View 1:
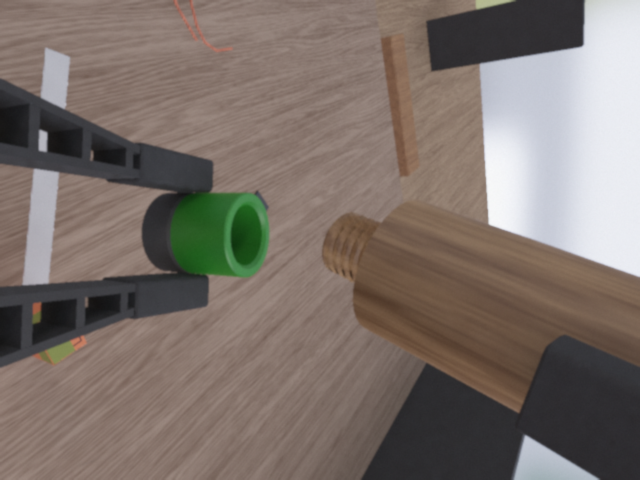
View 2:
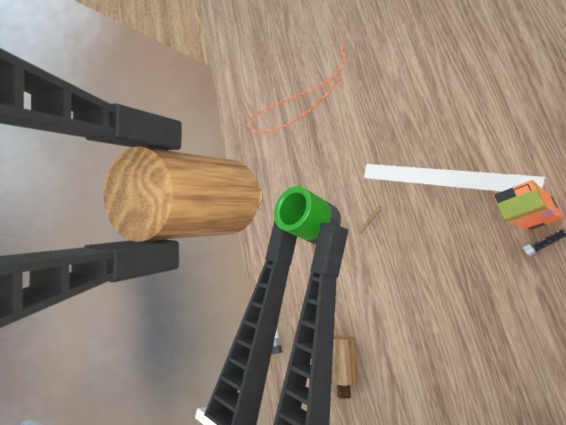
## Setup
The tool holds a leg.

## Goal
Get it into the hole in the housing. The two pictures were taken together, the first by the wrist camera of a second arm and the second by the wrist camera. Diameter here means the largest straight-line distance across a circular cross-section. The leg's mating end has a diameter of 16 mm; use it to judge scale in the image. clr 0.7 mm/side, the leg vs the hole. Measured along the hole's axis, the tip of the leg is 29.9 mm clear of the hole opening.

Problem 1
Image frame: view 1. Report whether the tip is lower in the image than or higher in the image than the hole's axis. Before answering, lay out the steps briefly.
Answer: Tip at [342, 241], hole at [249, 235]
Gap along the axis ≈ 29.9 mm
Pushed straight in, it lands at [238, 237]
Its miss has a component of 2.6 px down in the image
Scale that way ≈ 3.6 px/mm
Offset = 2.6 / 3.6 = 0.7 mm
So: lower
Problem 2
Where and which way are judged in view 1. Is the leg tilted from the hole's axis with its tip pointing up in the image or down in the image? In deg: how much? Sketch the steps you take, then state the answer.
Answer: Tip at [342, 241]
30 mm back along its center line: [451, 290]
If it were straight, that would be at [470, 247]
The difference has a component of 42.1 px down in the image
At about 4.68 px/mm, that's 42.1 / 4.68 = 9.0 mm
Its back end leans asin(9.0 / 30) = 17° that way, so its tip points up in the image
So: 17 deg up
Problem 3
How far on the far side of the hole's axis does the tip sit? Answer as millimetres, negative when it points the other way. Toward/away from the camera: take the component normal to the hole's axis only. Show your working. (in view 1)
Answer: View 1: tip at [342, 241], hole at [249, 235]
View 2: tip at [248, 197], hole at [291, 207]
Let g be the gap along the axis, d the offset away from view 1's camera, and s the offset downward in view 1
s ≈ 0.7 mm
In view 1 it looks 22.7 mm out along the axis: 0.85 g + 0.52 d = 22.7
In view 2 it looks 5.1 mm across the axis (down is positive): -0.97 d - 0.26 s = 5.1
Solving: g = 30.0 mm, d = -5.4 mm
So: -5.4
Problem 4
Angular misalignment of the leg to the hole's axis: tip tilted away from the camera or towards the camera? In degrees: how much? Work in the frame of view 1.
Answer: 18 deg away
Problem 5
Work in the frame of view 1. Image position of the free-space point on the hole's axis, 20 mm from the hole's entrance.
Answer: [314, 237]
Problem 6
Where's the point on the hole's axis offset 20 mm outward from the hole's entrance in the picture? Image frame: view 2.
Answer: [265, 193]
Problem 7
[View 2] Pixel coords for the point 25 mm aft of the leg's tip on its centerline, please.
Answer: [214, 196]
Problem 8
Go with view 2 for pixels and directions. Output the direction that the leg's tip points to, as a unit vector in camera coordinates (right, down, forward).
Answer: [0.45, -0.02, 0.89]
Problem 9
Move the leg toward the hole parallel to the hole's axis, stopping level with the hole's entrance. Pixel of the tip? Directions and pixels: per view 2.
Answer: [289, 218]
